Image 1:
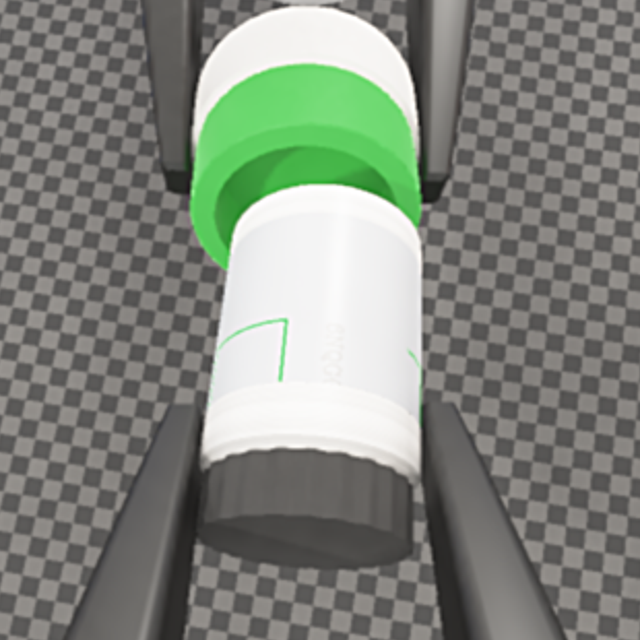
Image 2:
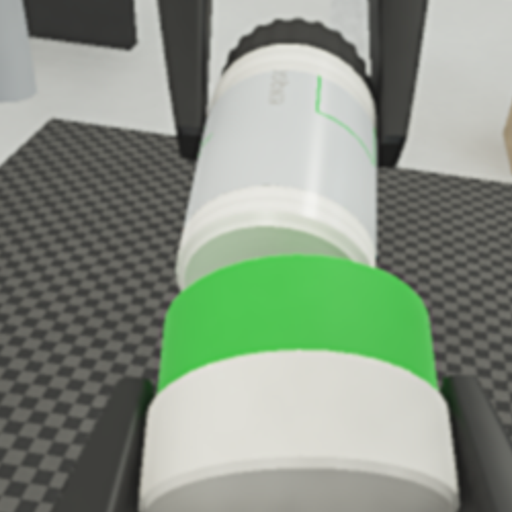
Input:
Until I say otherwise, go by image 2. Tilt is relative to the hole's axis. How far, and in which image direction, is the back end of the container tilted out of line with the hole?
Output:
4.3° to the right
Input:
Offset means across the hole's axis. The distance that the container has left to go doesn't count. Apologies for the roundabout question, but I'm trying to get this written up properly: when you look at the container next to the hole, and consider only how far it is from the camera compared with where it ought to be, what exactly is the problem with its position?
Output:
It's too close to the camera
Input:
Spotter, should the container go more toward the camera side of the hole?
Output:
No
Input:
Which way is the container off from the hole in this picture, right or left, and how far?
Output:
Left, 4.8 mm
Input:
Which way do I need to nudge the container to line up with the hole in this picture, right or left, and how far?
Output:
Right, 4.8 mm
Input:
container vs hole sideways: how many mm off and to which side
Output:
4.8 mm, left
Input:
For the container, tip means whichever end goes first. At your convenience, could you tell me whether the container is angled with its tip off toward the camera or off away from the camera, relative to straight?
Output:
Toward
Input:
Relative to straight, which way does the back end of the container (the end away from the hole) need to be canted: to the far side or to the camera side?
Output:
Camera side
